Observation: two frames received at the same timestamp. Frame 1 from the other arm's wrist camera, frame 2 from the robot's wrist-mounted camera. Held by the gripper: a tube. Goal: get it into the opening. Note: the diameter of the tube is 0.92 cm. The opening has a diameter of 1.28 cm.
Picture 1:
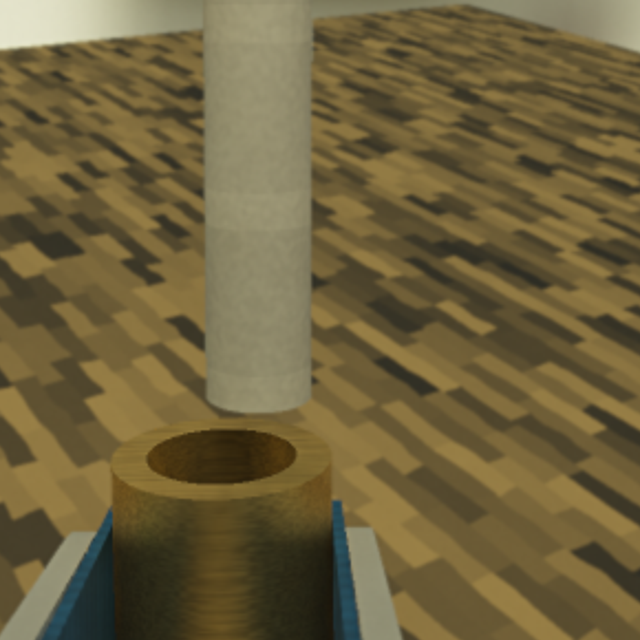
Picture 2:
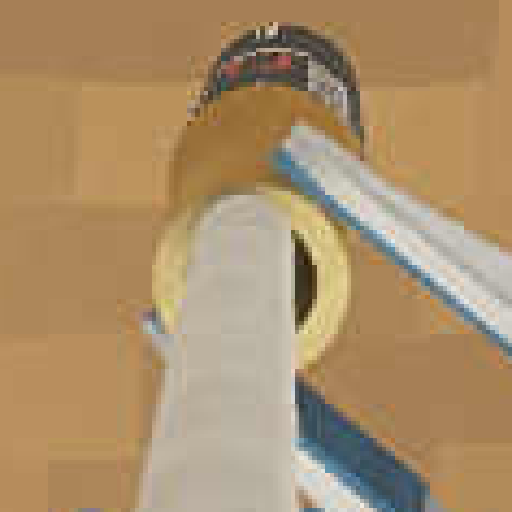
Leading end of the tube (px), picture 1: (258, 394)
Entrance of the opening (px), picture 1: (221, 454)
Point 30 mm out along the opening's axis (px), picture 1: (215, 101)
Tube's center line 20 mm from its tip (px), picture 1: (258, 167)
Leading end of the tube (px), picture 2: (243, 244)
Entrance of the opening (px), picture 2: (251, 282)
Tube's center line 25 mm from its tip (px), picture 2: (237, 304)
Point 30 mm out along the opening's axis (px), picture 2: (237, 361)
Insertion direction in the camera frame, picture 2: [0.04, 0.03, 1.00]
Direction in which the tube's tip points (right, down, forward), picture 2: [0.01, 0.03, 1.00]
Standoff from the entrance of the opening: 4.2 mm
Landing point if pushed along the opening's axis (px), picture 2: (244, 235)
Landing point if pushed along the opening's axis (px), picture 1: (259, 441)
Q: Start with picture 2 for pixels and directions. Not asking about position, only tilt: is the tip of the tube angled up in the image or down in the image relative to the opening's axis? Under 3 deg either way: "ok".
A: ok
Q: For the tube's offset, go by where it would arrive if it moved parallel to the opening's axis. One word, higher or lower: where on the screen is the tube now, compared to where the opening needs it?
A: higher
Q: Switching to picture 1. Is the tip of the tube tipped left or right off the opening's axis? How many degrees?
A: 1 deg left
